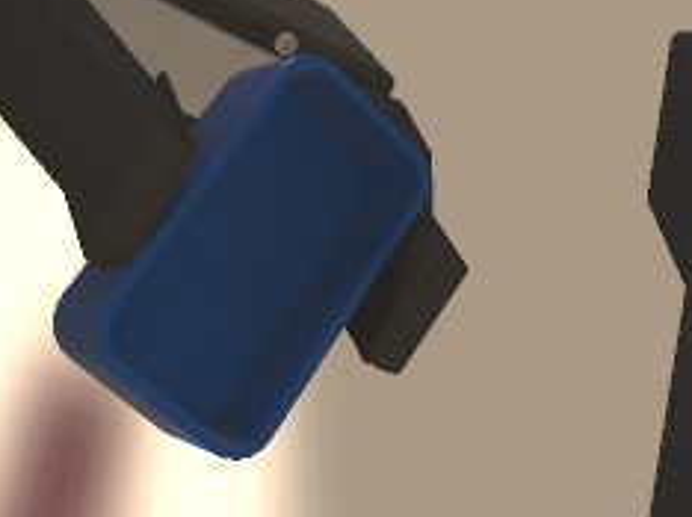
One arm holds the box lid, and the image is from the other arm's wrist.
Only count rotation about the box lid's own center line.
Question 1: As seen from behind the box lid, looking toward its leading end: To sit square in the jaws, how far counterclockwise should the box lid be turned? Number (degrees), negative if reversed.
-18.4

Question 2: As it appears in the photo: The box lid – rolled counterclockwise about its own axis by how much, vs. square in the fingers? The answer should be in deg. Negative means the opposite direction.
-18.4
